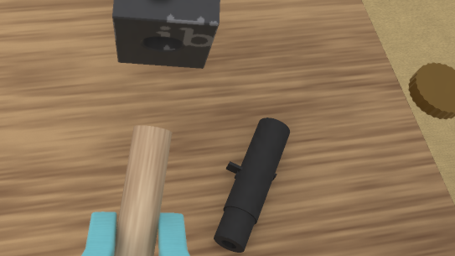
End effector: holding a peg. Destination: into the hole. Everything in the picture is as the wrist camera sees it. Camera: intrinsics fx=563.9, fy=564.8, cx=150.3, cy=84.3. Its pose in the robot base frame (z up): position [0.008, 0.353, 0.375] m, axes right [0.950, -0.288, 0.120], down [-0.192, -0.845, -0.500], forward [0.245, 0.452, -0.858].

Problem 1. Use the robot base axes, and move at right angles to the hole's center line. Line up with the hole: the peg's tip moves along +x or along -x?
+x
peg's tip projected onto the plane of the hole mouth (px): (159, 33)
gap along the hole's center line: 29.1 mm
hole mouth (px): (162, 44)

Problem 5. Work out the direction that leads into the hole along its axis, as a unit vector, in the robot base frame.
[0.32, 0.91, 0.25]
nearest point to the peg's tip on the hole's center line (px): (156, 136)

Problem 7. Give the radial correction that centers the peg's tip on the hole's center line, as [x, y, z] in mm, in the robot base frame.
[2.6, 1.4, -8.5]
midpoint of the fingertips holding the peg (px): (137, 219)

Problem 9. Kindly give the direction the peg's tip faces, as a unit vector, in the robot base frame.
[0.39, 0.88, 0.28]
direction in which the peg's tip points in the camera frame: [0.16, -0.96, 0.25]
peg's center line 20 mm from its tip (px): (141, 201)
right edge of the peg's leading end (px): (172, 132)
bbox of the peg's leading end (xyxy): [133, 125, 171, 134]

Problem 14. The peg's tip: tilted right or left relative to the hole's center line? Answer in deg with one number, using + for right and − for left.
+5
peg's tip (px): (152, 129)

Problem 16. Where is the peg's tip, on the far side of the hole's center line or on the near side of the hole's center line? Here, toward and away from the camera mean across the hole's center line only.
near side

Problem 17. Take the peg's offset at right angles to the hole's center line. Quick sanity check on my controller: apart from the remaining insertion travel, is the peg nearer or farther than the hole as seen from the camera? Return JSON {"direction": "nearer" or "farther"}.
{"direction": "nearer"}
